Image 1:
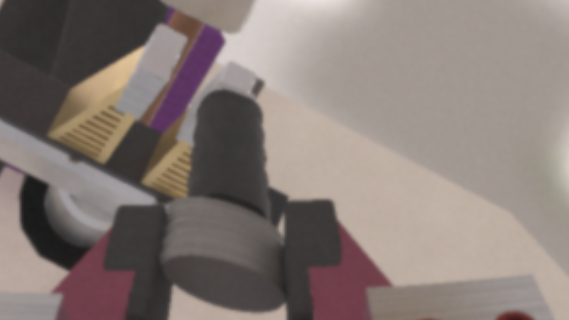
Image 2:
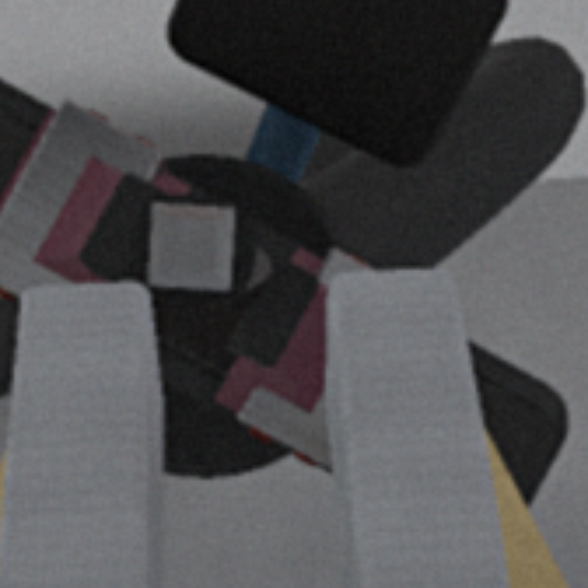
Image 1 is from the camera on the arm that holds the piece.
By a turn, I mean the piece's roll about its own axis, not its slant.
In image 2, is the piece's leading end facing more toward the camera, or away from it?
Toward
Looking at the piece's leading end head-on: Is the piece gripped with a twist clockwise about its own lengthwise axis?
No
